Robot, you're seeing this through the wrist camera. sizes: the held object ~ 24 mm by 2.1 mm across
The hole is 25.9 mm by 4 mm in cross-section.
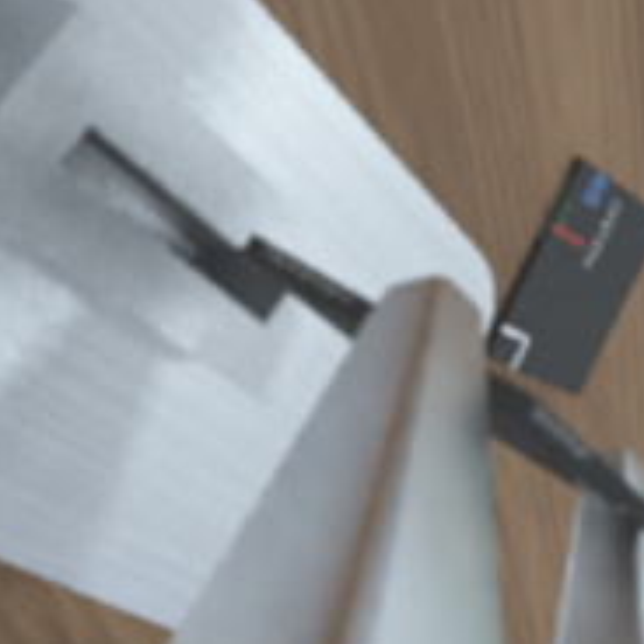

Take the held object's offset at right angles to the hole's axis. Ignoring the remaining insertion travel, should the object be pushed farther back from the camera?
No.
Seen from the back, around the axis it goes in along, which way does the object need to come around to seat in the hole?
Clockwise
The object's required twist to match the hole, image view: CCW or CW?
CW
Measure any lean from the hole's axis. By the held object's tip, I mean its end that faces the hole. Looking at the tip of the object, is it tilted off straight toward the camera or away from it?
Toward
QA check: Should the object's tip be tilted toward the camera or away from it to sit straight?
The tip should be tilted 3° away from the camera.
